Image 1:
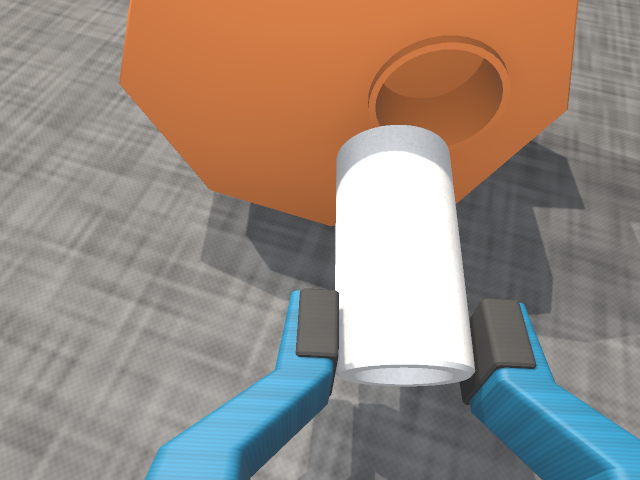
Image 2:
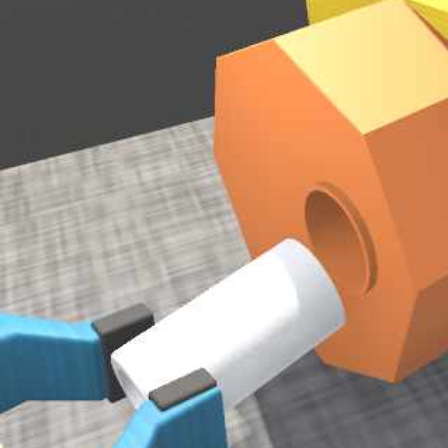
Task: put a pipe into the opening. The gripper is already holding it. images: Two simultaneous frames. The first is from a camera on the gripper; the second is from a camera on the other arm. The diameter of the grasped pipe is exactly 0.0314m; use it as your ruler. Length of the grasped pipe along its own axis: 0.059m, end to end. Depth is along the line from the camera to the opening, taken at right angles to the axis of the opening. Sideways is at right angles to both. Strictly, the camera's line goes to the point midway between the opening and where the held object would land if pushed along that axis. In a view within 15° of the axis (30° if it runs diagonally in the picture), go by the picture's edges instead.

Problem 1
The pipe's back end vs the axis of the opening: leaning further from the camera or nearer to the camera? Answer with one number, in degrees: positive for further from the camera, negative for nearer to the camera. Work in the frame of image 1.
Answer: +8

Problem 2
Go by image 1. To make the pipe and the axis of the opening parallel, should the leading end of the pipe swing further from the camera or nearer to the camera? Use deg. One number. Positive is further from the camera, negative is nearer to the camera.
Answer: +8
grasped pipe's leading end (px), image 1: [392, 160]
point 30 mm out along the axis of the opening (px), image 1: [452, 195]
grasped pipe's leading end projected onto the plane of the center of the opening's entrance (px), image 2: [325, 276]

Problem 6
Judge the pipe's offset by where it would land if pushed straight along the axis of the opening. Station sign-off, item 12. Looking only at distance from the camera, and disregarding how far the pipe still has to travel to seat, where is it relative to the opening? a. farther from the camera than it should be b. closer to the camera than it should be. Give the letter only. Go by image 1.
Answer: a

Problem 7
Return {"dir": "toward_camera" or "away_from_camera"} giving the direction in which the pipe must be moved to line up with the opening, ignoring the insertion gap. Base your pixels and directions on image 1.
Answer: {"dir": "toward_camera"}
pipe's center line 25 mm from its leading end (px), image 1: [396, 240]
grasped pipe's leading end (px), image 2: [313, 283]
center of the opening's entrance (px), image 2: [334, 240]

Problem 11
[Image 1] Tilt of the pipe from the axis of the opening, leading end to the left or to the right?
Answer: right

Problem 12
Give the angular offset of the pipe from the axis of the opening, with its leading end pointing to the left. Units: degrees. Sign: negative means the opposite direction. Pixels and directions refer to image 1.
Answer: -2
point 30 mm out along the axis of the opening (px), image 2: [244, 285]
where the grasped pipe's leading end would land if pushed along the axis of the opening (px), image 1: [391, 149]
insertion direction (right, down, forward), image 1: [0.03, -0.83, 0.56]

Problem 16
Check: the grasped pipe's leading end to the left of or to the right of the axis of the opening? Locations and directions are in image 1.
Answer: left

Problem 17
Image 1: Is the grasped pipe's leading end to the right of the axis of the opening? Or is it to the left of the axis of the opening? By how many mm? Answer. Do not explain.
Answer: 13.7 mm left
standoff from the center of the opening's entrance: 4.3 mm
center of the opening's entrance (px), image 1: [437, 104]

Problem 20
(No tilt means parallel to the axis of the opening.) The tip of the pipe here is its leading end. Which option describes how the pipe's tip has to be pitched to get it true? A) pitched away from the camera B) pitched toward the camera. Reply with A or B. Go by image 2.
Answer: A
